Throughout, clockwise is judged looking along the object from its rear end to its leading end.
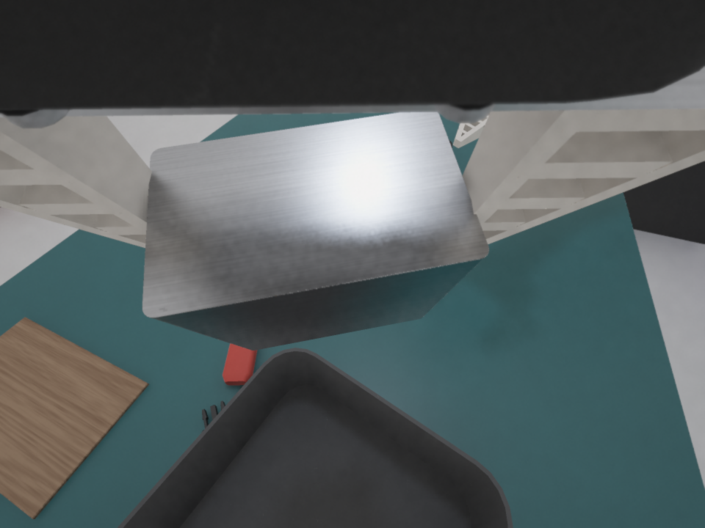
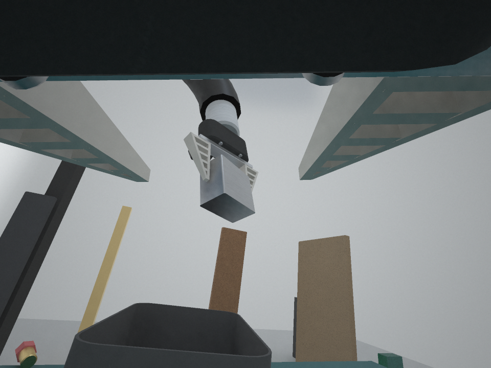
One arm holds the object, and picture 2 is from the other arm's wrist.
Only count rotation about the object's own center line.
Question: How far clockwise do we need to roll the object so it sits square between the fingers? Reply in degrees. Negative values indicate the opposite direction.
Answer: 10
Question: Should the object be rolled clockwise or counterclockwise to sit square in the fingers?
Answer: clockwise
